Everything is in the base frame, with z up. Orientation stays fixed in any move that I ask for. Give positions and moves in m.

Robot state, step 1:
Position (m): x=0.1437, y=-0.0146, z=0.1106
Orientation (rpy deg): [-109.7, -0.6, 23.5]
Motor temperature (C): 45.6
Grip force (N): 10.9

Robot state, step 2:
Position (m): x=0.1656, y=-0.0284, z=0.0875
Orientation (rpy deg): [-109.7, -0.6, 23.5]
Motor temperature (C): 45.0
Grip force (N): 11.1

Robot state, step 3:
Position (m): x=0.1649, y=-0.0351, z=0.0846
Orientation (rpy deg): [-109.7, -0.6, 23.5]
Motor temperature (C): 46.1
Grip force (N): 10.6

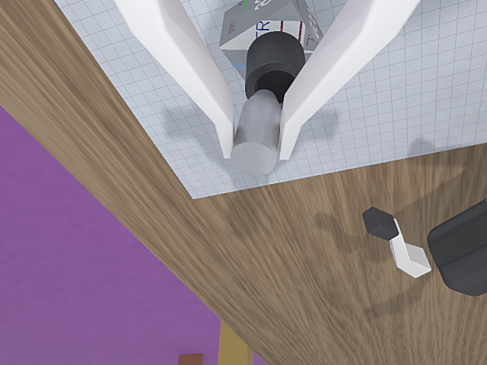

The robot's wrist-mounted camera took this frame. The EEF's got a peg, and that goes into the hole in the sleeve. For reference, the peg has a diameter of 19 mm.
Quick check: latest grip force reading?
10.6 N

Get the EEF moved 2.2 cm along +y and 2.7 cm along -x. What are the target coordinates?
x=0.1379, y=-0.0131, z=0.0846

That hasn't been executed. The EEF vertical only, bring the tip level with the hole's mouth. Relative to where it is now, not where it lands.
x=0.0000, y=0.0000, z=-0.0076

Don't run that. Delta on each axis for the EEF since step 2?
x=-0.0007, y=-0.0067, z=-0.0029

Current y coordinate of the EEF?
-0.0351
